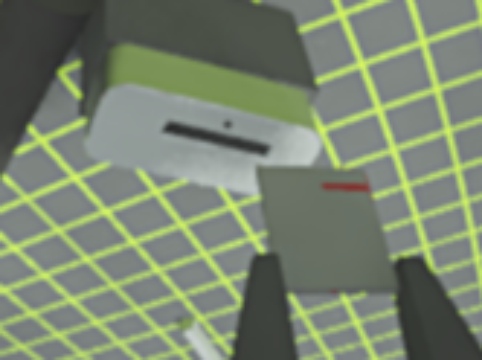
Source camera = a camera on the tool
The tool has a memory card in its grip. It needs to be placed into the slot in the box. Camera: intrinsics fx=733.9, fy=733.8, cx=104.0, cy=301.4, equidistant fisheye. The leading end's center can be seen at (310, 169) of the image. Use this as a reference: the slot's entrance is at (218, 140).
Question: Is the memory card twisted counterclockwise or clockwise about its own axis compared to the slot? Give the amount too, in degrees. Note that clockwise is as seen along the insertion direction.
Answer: counterclockwise, 16°

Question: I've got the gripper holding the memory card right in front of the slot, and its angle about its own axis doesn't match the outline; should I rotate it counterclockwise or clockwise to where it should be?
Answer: Rotate it 16° clockwise.

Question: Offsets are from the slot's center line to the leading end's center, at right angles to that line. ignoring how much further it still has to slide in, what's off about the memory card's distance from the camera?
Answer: it's too close

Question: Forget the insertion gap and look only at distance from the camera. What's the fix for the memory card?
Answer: Move it away from the camera.

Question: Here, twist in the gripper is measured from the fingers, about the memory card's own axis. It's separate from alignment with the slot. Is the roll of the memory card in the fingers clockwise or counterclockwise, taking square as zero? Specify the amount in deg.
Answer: 0°

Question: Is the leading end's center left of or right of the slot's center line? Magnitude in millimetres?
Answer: right, 18.8 mm

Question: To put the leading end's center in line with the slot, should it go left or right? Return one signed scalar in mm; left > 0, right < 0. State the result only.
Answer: 18.8
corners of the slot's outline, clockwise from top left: (168, 122), (272, 147), (265, 158), (162, 134)
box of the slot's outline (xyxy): [162, 122, 272, 158]
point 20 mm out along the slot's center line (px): (228, 205)
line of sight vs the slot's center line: 44°
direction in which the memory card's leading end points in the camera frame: [0.00, -0.83, 0.56]
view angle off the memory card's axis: 47°
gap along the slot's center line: 15.4 mm
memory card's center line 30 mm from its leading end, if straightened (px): (337, 283)
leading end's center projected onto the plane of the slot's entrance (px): (297, 120)
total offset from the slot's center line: 18.8 mm
